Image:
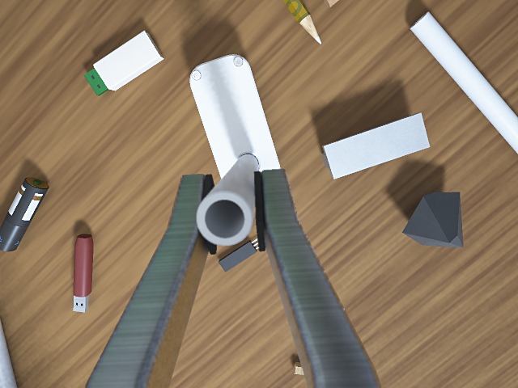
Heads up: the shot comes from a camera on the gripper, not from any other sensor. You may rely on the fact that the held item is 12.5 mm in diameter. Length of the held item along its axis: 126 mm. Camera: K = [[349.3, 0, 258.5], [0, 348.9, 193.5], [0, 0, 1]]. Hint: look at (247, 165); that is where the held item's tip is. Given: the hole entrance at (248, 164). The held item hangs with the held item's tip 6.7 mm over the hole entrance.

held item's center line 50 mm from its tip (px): (243, 176)

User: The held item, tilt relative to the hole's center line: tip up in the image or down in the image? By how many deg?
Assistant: 0 deg

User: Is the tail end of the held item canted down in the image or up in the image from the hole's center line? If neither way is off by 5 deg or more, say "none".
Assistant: none
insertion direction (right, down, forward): [0.01, -0.18, 0.98]
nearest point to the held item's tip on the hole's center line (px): (247, 165)

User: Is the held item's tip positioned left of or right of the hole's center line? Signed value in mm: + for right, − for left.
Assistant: 0.0

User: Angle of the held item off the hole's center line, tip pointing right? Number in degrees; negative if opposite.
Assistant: 0
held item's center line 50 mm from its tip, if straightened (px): (242, 176)
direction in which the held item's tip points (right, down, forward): [0.01, -0.17, 0.98]
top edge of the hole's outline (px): (248, 153)
